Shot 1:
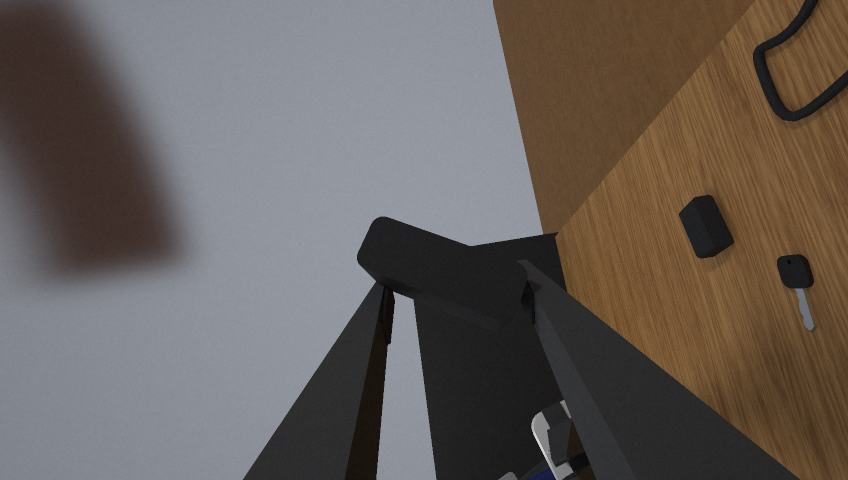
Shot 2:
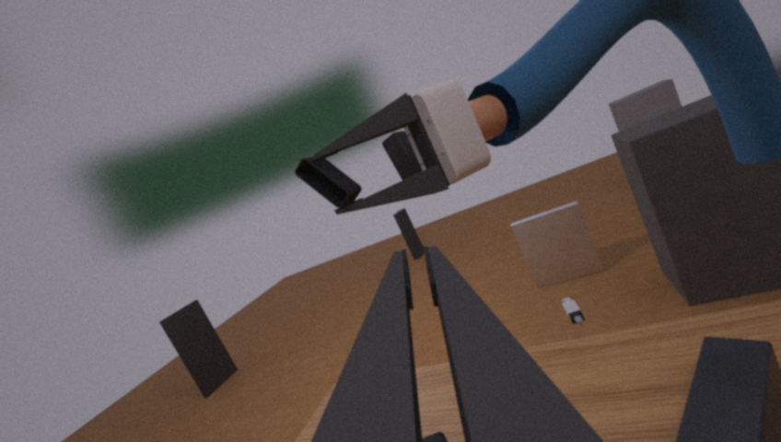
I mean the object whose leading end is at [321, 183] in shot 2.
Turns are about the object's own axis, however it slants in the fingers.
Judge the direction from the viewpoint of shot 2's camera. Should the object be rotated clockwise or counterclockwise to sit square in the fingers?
Clockwise

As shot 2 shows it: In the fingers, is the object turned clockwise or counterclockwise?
Counterclockwise

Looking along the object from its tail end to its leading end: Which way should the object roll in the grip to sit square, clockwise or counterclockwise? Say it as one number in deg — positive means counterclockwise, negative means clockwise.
+29

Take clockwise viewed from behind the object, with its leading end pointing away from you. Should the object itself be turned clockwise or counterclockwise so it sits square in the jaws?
Counterclockwise

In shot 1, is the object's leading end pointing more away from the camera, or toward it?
Away
